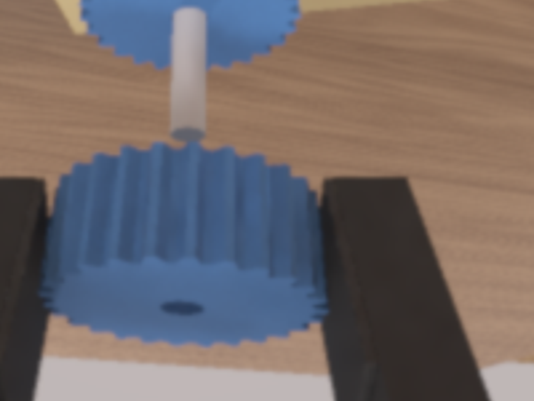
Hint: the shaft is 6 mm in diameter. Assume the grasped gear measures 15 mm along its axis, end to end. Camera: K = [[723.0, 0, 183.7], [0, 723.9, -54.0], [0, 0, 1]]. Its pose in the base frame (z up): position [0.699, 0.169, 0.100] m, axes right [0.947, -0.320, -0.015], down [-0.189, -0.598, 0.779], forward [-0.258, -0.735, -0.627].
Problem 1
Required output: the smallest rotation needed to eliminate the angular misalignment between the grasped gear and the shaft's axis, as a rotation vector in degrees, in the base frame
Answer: [4, 0, 0]
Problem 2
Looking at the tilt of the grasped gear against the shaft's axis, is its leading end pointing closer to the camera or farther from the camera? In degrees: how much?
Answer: farther, 3 degrees
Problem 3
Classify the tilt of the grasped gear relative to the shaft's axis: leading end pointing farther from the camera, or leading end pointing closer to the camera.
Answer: farther
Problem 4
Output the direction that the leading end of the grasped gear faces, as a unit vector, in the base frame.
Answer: [0.01, -0.07, -1.00]
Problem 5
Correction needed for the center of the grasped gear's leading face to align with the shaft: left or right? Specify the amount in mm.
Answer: right, 0.1 mm
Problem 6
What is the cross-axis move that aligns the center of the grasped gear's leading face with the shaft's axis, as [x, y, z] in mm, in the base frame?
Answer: [0.1, 0.1, 0.0]
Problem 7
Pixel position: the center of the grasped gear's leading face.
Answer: (186, 203)
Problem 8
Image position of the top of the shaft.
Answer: (188, 135)
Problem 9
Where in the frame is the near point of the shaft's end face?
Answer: (188, 127)
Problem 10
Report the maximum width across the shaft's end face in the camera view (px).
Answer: 36 px
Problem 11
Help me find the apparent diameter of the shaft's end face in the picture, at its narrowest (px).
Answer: 15 px
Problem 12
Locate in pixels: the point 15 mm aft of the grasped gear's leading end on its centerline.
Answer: (182, 307)
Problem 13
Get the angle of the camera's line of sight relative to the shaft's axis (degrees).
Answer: 66 degrees
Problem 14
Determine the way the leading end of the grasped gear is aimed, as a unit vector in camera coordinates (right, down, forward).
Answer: [0.04, -0.74, 0.67]
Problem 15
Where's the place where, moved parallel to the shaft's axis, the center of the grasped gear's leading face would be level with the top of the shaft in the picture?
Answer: (187, 135)
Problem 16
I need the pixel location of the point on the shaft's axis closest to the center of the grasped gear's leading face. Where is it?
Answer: (187, 203)
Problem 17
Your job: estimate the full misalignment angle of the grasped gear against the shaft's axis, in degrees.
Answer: 4 degrees
